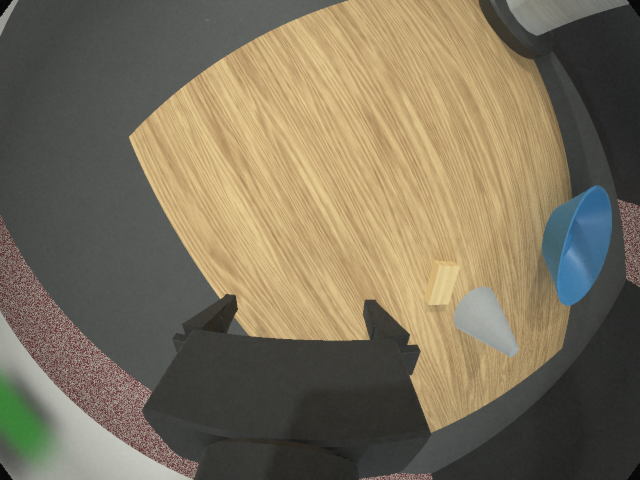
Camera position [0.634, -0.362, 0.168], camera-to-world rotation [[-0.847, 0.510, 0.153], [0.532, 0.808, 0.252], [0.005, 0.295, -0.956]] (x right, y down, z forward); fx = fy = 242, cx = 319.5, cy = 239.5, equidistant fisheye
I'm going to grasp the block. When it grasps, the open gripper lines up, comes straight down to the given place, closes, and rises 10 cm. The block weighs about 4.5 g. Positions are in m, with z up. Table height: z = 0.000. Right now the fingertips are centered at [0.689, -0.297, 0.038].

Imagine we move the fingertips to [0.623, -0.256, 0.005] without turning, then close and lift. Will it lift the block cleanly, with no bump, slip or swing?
No

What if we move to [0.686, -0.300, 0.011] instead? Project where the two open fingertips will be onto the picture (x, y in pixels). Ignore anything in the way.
[248, 279] and [359, 282]

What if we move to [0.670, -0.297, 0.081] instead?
[239, 332] and [410, 335]
